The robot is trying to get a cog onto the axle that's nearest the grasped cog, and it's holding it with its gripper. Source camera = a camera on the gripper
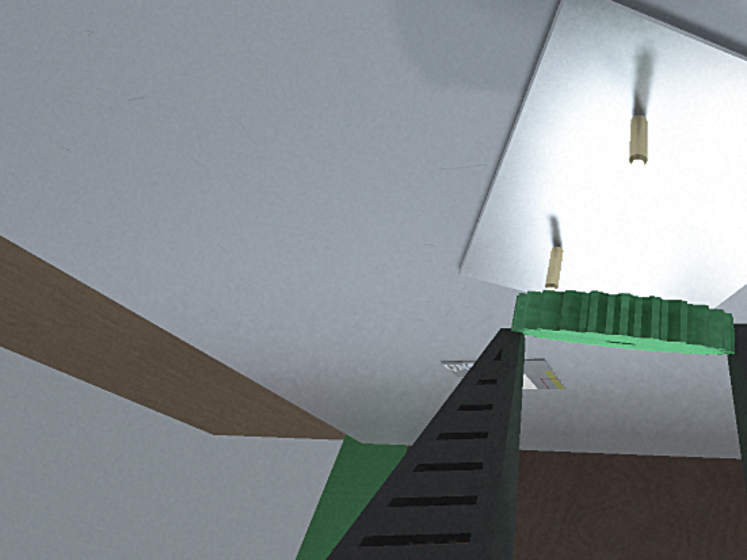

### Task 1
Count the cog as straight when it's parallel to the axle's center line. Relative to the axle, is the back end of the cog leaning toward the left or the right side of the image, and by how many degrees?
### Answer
Toward the left side, 2 degrees
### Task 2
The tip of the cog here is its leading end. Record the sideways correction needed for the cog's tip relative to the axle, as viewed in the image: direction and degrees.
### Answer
Left, 2°
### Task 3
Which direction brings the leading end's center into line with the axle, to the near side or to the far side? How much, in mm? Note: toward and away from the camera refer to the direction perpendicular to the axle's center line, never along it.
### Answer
7.9 mm to the near side
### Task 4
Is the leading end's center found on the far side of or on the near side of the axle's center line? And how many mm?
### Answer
7.9 mm to the far side
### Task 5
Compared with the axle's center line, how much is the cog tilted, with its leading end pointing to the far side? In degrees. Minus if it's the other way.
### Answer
-20
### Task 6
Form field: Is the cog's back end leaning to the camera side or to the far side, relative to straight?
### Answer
The back end leans 20° to the far side.
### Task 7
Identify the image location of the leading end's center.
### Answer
[623, 308]
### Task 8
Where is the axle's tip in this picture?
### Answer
[638, 163]
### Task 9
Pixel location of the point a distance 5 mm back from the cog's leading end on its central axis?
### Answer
[621, 332]
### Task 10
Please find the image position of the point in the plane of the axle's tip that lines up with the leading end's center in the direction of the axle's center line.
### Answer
[628, 182]
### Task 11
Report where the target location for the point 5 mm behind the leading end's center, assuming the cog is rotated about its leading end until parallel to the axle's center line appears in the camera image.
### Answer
[622, 330]
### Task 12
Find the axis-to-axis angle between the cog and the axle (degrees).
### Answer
20
